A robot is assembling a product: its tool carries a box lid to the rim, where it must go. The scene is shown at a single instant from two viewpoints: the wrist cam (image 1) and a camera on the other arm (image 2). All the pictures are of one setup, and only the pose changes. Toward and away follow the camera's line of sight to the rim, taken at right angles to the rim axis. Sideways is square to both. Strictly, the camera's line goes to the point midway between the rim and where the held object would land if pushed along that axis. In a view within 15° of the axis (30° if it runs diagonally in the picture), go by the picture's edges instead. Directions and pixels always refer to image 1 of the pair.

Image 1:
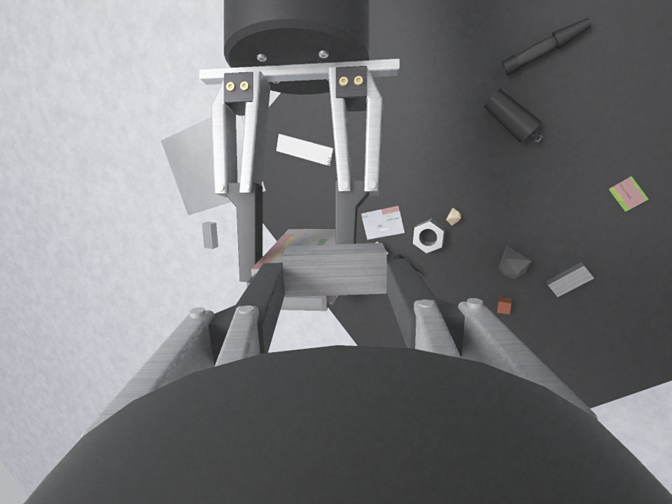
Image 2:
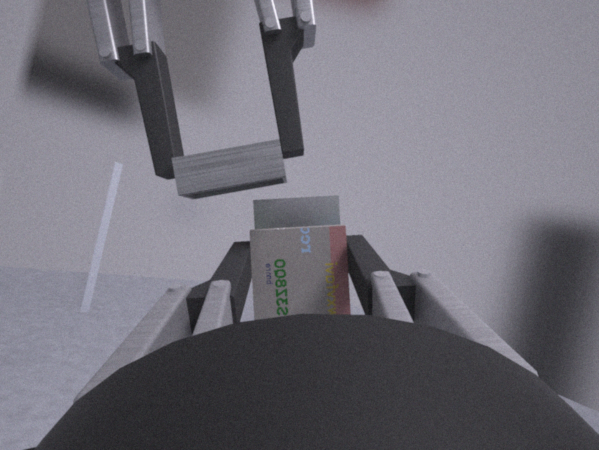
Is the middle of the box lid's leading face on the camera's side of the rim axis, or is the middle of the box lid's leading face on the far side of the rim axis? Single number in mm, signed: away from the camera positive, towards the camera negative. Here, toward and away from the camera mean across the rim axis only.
-29
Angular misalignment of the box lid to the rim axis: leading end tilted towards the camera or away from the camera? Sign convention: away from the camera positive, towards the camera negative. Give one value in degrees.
3

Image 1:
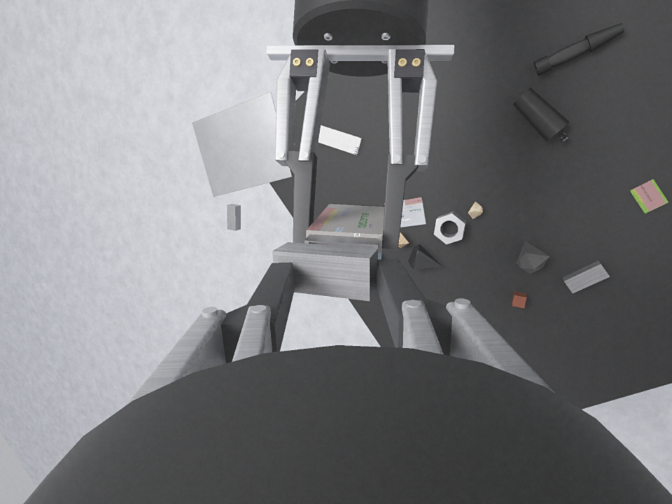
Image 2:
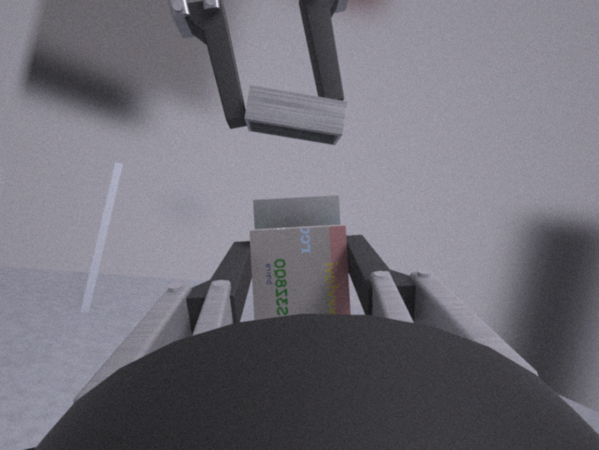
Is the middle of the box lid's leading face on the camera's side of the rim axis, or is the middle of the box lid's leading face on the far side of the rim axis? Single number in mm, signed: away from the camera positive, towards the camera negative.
-5
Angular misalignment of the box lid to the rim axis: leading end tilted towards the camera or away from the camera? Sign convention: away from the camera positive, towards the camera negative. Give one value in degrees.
-4

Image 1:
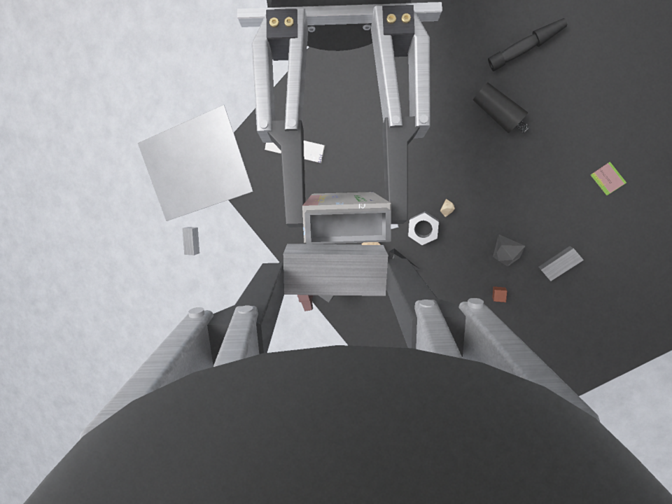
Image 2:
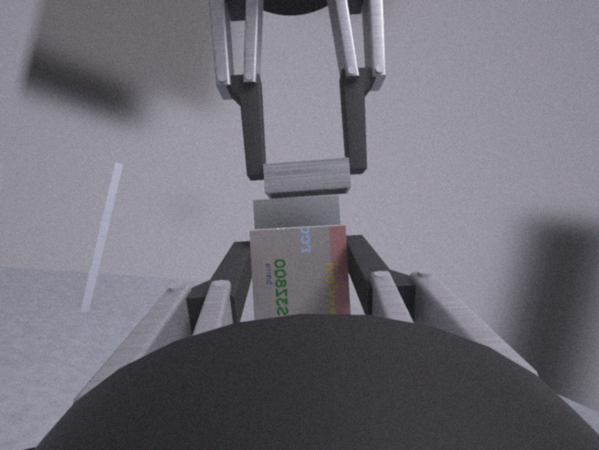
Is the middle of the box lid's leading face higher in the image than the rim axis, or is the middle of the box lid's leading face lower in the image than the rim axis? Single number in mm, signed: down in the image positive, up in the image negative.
17
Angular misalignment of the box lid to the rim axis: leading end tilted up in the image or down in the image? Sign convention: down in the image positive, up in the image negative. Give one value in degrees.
-5
